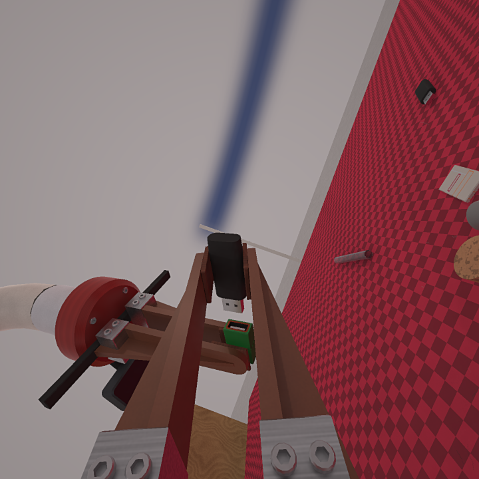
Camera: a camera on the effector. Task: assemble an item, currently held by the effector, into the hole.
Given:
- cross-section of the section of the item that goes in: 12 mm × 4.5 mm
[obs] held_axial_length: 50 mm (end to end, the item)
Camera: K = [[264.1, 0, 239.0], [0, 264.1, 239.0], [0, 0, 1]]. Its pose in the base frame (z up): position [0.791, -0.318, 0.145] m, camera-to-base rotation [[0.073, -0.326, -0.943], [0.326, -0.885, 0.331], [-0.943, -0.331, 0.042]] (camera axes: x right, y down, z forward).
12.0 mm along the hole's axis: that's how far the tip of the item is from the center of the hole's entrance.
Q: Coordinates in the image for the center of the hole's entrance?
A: (237,326)
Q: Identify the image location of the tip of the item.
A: (234,309)
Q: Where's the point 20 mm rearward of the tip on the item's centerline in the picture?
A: (230,283)
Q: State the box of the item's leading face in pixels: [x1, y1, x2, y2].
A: [223, 305, 244, 313]
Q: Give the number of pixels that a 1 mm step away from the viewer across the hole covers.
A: 1.2
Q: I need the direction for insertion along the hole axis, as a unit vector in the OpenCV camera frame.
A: [0.14, 0.87, 0.48]
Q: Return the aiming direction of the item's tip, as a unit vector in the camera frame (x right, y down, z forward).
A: [0.10, 0.87, 0.48]
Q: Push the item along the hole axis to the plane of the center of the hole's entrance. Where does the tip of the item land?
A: (236,323)
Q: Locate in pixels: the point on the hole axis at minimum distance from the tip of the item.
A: (235,311)
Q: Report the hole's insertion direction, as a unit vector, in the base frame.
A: [-0.73, -0.56, -0.40]
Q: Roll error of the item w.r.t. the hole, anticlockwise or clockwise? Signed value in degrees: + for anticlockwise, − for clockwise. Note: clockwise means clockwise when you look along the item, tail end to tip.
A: 2
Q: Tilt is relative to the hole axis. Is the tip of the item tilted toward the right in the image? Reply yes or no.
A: no
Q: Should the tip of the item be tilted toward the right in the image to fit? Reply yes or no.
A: yes
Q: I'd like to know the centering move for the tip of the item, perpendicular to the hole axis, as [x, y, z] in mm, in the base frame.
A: [1.5, -1.2, -1.0]
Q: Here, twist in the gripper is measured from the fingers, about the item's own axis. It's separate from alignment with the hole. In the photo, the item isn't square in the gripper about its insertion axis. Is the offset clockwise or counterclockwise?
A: Clockwise
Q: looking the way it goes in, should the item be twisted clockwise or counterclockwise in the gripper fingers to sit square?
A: counterclockwise
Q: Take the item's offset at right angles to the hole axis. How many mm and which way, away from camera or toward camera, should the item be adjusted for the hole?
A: 2 mm toward the camera.
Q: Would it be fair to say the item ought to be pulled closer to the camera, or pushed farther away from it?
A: pulled
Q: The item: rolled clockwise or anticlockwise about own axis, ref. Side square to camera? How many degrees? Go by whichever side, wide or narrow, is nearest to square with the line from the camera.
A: 26° clockwise
